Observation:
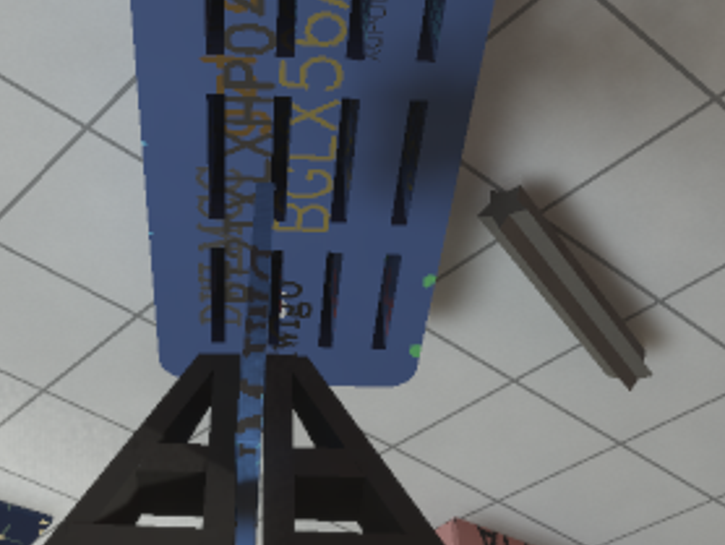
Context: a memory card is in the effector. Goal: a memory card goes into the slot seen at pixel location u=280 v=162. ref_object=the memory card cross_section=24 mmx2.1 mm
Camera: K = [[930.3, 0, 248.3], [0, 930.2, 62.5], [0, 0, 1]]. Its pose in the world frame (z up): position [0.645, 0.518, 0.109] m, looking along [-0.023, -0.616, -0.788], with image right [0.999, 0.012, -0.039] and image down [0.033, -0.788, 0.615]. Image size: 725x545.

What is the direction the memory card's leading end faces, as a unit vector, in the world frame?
[0.02, 0.00, -1.00]

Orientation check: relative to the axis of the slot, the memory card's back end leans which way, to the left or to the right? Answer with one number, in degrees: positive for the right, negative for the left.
-1

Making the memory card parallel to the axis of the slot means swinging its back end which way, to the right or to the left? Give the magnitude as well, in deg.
1 deg right

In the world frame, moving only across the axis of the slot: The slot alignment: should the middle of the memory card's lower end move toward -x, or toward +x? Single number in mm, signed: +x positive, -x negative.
2.0

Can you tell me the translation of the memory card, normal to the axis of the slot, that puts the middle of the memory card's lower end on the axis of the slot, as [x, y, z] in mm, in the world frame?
[2.0, -3.8, 0.0]

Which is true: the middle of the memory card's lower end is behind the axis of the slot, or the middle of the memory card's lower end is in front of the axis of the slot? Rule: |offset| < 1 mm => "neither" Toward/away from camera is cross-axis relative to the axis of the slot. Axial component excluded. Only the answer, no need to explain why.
in front

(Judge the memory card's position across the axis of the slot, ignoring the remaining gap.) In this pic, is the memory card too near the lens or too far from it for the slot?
Too near

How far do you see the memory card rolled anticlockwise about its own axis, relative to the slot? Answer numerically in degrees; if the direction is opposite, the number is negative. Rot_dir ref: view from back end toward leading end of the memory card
0
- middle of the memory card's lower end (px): (263, 251)
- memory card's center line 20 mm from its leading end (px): (253, 397)
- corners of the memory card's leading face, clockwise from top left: (256, 181), (274, 182), (269, 313), (253, 312)
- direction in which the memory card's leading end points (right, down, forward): [0.06, -0.61, 0.79]
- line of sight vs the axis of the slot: 44 deg
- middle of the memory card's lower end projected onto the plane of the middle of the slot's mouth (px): (267, 141)
